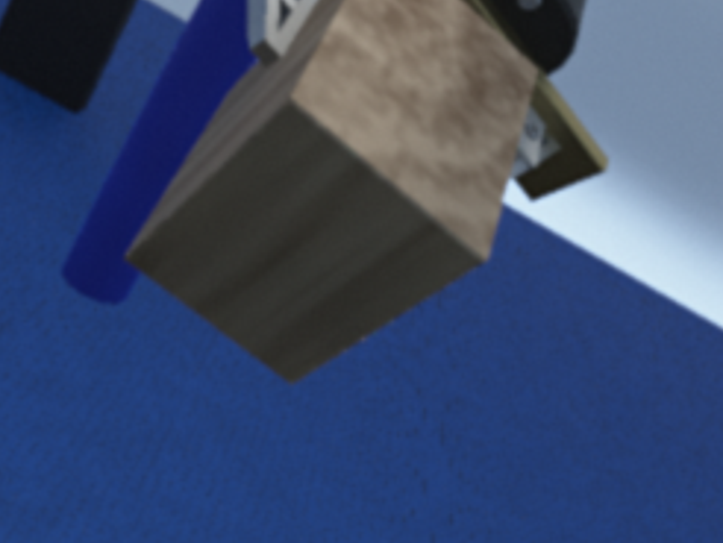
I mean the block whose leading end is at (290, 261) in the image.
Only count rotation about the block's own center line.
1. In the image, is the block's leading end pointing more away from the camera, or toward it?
toward

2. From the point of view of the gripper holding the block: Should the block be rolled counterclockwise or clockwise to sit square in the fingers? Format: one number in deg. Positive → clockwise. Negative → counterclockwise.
-11

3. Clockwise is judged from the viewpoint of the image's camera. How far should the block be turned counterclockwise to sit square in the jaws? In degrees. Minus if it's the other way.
-11

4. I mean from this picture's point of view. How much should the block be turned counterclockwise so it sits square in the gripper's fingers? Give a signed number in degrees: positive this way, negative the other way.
-11

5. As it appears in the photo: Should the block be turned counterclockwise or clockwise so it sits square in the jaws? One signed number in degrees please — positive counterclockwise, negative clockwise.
-11
